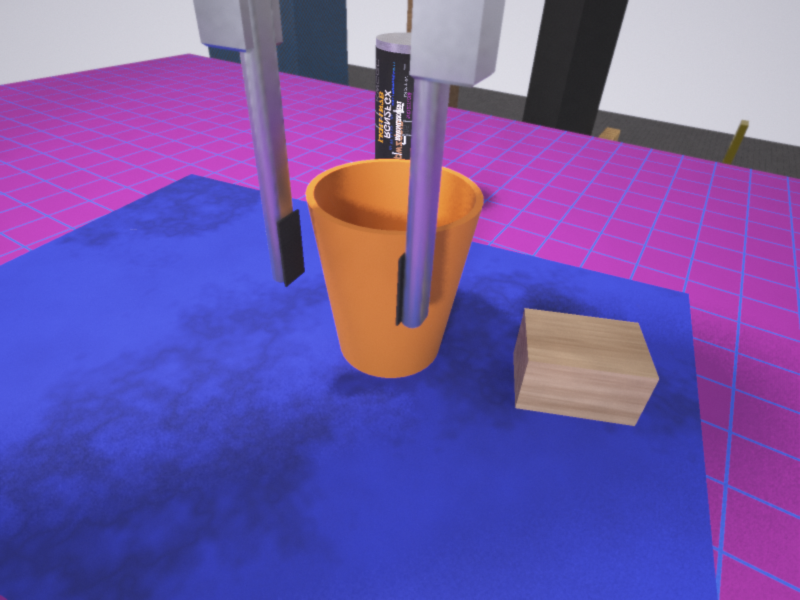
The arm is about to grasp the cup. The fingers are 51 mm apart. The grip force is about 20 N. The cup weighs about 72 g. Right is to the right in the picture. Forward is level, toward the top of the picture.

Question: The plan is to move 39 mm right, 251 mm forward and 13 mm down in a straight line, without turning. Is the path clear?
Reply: No
